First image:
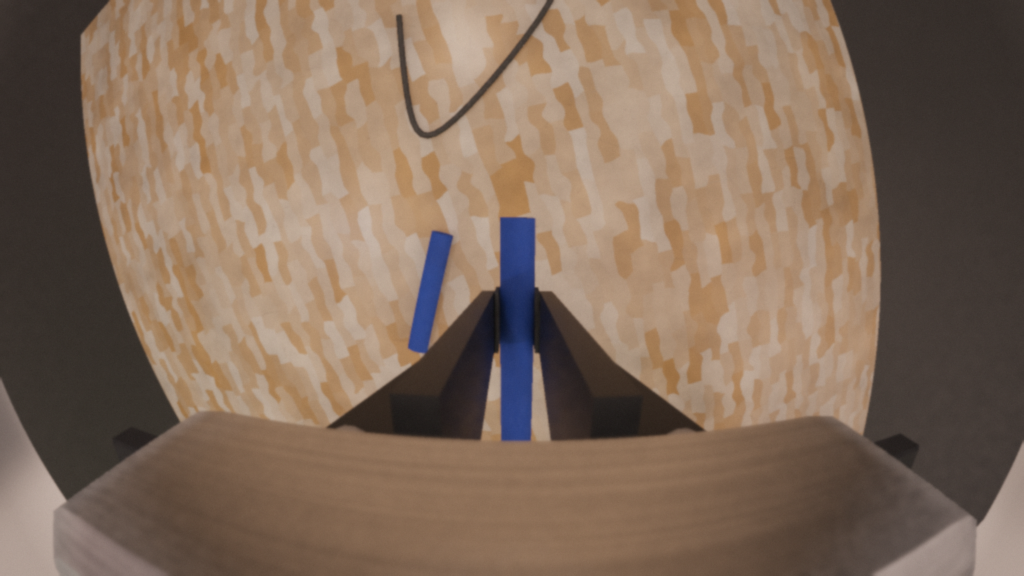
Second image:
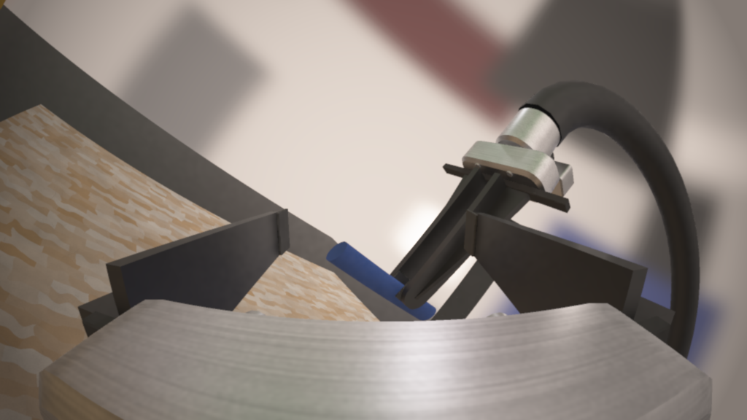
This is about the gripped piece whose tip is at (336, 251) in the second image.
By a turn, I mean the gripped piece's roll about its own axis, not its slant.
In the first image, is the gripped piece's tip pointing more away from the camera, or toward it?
away
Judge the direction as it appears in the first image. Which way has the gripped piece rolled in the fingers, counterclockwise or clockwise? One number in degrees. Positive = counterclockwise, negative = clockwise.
30
